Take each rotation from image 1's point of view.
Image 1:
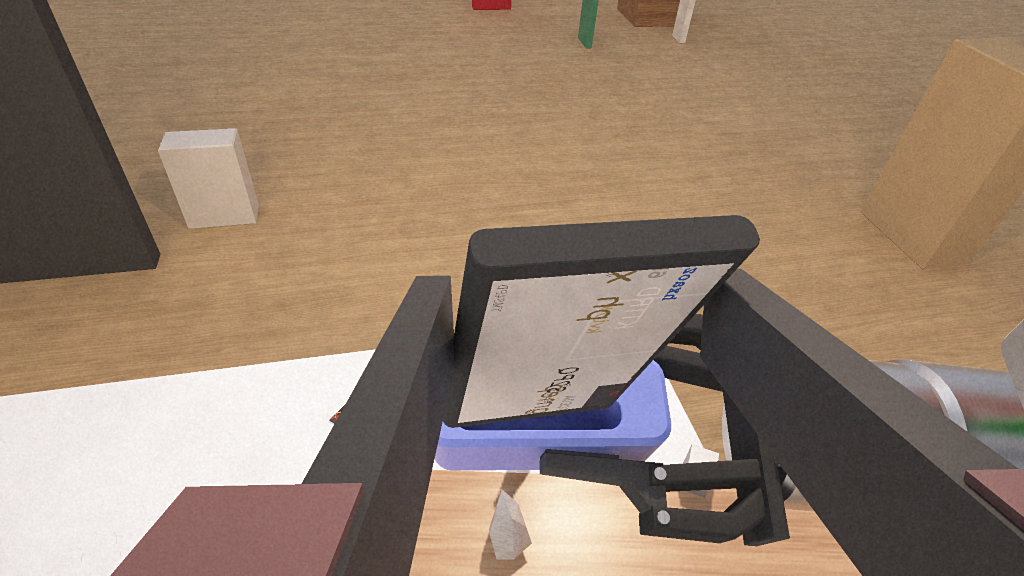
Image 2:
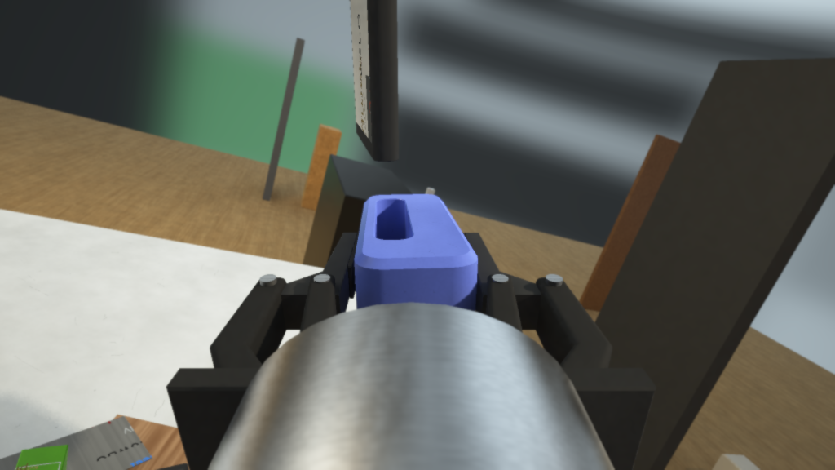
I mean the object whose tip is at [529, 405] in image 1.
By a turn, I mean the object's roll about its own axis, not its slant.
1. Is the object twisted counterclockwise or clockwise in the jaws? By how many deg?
9° counterclockwise
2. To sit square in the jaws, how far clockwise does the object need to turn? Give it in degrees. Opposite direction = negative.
9
